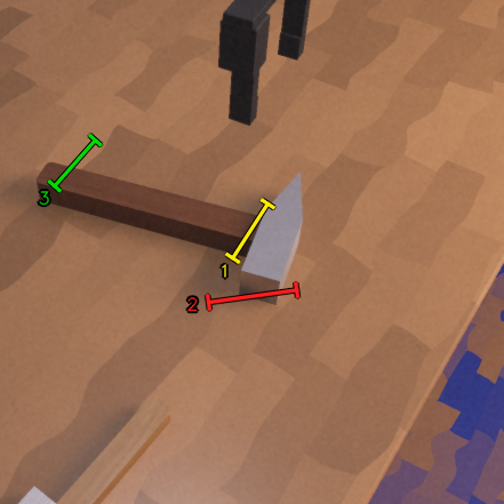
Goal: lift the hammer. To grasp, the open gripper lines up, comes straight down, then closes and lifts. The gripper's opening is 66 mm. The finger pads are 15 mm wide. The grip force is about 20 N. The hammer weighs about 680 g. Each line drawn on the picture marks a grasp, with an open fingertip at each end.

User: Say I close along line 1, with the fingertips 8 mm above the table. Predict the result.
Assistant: It's held firmly, and lifts cleanly.
